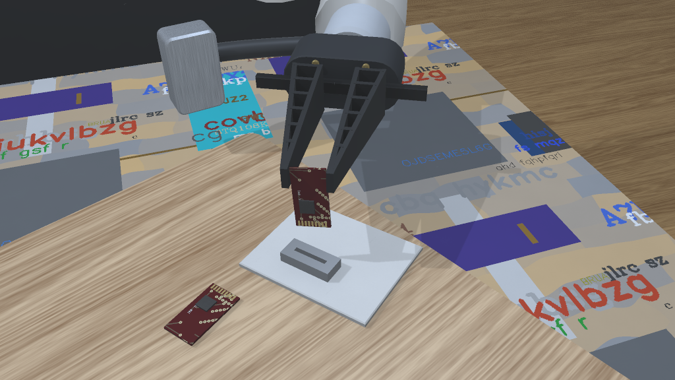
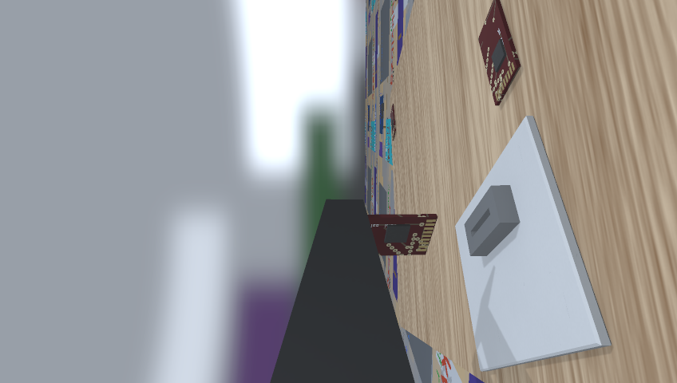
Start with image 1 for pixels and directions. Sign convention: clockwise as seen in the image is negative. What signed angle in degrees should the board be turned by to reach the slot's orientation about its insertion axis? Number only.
-22

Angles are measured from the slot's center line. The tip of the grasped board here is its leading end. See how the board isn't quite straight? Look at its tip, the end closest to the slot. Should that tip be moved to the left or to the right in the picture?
Left

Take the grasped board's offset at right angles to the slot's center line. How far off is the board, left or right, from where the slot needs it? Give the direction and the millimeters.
2.8 mm right

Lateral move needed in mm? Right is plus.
-2.8 mm

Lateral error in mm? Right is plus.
2.8 mm

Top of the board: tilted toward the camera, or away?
Away

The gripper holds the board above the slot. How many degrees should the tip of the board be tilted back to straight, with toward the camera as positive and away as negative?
-6°

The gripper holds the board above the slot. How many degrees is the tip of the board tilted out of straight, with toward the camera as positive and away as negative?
+6°

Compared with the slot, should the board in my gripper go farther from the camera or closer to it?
It should go closer to the camera.

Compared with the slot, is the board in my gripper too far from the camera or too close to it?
It's too far from the camera.

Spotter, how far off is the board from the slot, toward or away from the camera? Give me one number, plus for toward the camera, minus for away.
-4.0 mm
